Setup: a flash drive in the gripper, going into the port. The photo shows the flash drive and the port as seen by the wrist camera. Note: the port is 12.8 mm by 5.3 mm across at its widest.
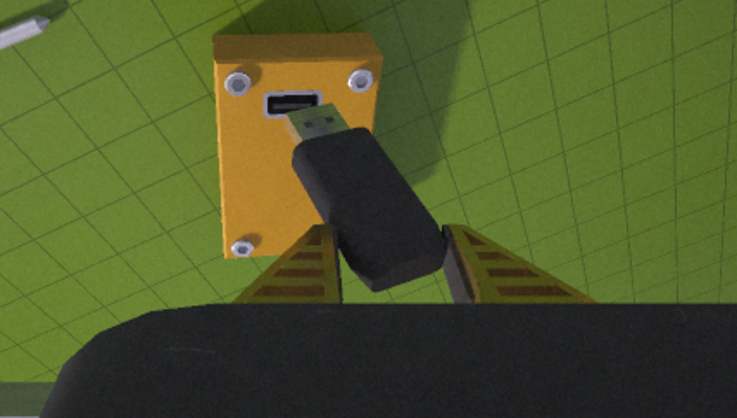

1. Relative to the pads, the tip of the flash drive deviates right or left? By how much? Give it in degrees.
left, 23 degrees
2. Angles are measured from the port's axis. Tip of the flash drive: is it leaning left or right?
Left.
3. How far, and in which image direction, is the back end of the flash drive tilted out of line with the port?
12° to the right
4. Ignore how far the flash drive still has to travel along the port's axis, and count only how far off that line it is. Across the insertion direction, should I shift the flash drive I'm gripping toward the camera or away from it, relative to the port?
I should shift it away from the camera.
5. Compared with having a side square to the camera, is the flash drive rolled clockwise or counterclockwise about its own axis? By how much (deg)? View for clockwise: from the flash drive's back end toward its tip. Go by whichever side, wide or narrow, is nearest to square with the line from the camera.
clockwise, 28 degrees
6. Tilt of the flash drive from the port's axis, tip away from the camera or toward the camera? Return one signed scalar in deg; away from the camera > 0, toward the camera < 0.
-15
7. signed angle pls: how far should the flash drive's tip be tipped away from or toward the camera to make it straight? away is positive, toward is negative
+15°
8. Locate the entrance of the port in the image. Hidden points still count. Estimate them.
[293, 104]
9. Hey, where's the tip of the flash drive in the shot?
[308, 114]
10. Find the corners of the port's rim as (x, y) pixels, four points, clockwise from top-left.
[267, 95], [318, 94], [317, 112], [267, 114]
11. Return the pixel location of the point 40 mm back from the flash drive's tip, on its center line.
[390, 240]
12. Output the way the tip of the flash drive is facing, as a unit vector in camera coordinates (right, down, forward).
[-0.39, -0.70, 0.60]
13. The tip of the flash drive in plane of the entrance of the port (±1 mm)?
no
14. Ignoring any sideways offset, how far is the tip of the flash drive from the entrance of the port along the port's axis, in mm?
10.1 mm
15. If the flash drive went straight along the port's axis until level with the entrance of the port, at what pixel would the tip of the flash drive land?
[302, 94]
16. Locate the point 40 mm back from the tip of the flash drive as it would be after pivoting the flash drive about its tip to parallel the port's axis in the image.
[342, 222]
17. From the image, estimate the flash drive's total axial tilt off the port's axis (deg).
19 degrees
